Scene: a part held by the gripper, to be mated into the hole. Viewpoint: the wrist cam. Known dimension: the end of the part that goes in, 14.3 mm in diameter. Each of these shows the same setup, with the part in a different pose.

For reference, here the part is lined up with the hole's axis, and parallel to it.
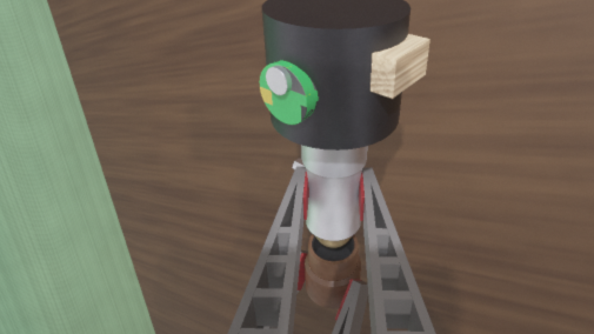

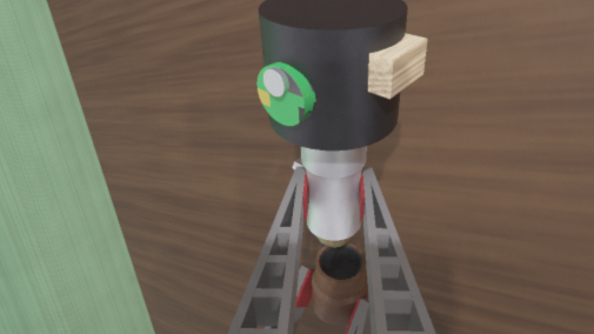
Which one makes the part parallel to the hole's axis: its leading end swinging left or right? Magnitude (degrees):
Left, 1 degree
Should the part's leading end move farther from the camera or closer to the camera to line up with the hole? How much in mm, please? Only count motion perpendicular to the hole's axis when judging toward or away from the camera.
Closer, 5 mm
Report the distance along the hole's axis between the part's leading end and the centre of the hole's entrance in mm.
8 mm

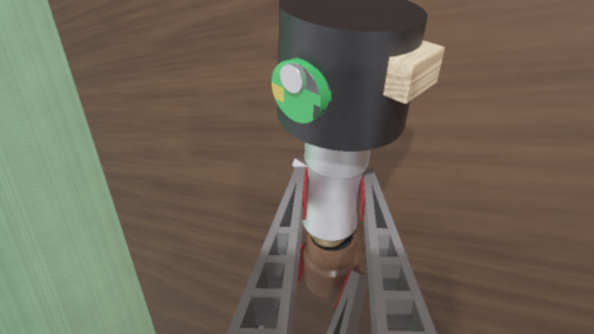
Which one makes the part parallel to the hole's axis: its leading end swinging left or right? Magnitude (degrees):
Right, 4 degrees
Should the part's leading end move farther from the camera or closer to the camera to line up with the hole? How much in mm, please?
Farther, 1 mm
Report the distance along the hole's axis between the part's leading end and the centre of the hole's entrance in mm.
1 mm
